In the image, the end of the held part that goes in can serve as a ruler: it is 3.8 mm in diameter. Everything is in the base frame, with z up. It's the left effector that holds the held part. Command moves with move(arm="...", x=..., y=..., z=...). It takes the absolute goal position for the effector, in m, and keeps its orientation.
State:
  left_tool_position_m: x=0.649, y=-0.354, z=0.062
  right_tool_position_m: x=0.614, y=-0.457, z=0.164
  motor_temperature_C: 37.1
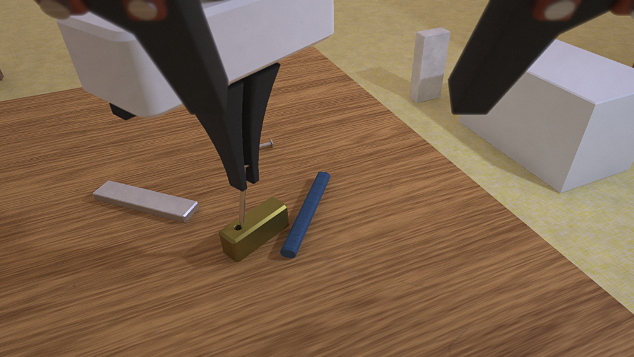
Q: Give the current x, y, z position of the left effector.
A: x=0.649, y=-0.354, z=0.062

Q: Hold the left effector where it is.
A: move(arm="left", x=0.649, y=-0.354, z=0.062)
